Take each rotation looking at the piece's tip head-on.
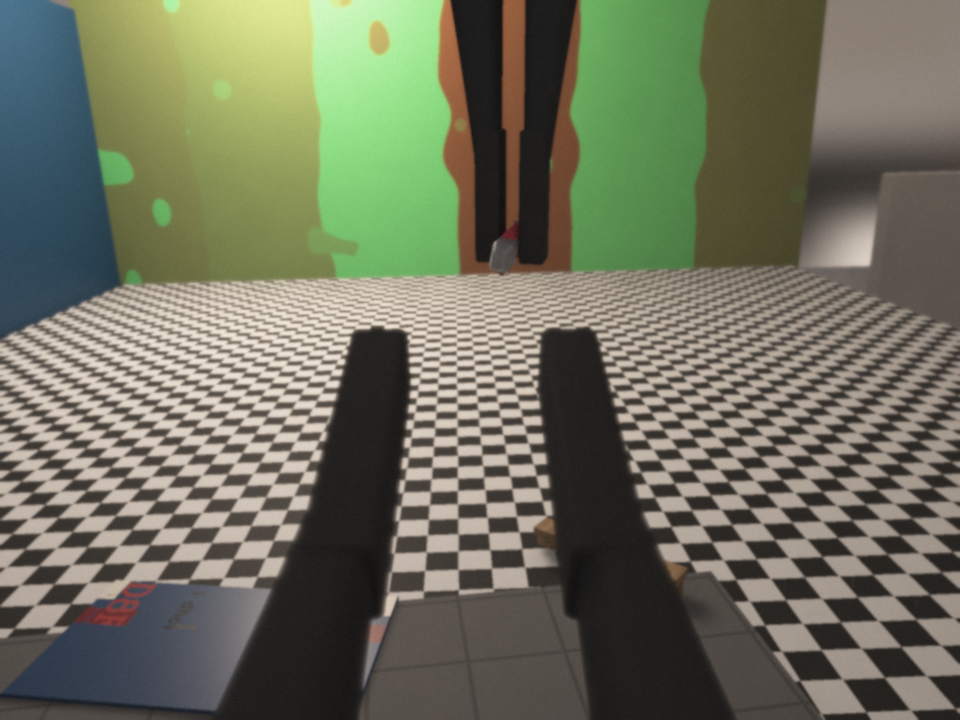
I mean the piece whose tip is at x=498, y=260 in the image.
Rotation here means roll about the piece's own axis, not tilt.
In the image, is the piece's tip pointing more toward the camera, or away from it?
toward

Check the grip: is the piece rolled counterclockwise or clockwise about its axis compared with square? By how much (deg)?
clockwise, 11 degrees

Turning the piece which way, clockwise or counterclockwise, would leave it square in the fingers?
counterclockwise
